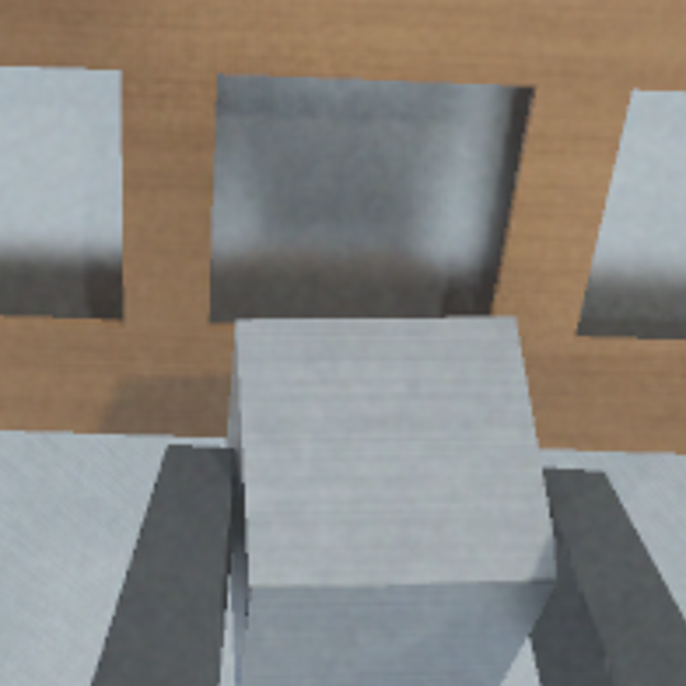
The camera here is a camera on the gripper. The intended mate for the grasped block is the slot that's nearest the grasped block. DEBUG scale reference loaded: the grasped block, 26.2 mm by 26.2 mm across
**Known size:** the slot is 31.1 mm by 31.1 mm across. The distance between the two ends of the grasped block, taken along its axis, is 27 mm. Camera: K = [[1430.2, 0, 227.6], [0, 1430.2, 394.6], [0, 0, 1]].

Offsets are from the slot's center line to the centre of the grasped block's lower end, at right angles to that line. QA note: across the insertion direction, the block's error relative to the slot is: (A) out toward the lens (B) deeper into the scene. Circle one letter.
B

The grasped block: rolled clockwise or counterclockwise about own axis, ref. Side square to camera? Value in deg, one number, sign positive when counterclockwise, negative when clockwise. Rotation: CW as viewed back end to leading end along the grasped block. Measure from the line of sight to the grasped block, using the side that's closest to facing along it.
-10

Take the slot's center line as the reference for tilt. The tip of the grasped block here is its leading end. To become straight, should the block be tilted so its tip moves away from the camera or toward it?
It should be tilted so its tip moves away from the camera.

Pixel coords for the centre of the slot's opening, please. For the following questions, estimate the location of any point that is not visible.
[362, 217]

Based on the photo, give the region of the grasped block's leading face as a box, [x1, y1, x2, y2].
[225, 315, 515, 456]

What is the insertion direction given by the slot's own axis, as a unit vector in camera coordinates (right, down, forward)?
[0.01, -0.63, 0.78]

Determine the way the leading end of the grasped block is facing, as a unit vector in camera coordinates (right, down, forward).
[-0.04, -0.85, 0.52]

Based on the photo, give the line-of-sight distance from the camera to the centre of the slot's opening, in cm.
15.1 cm

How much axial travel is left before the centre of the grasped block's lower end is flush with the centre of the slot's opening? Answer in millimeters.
15 mm

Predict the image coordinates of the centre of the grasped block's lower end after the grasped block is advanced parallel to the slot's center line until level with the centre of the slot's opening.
[351, 304]

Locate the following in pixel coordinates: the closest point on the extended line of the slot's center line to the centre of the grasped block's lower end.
[371, 300]

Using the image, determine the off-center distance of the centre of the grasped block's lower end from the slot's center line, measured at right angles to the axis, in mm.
11
